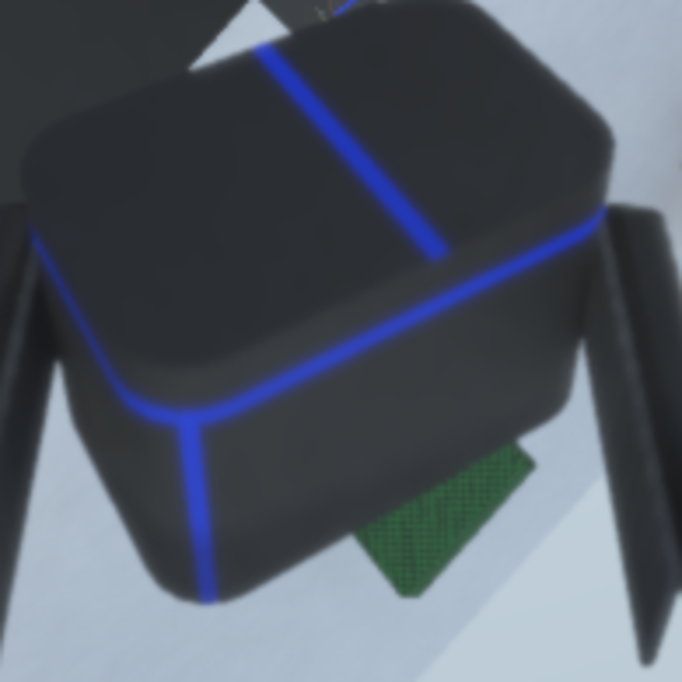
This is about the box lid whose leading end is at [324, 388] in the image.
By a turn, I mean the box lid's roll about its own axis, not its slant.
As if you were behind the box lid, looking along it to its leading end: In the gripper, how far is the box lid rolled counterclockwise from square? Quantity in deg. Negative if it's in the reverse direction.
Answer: 31
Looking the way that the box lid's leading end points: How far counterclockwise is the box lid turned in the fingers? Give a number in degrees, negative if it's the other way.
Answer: 31
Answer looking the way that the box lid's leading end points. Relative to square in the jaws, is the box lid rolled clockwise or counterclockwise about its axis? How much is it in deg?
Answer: counterclockwise, 31°
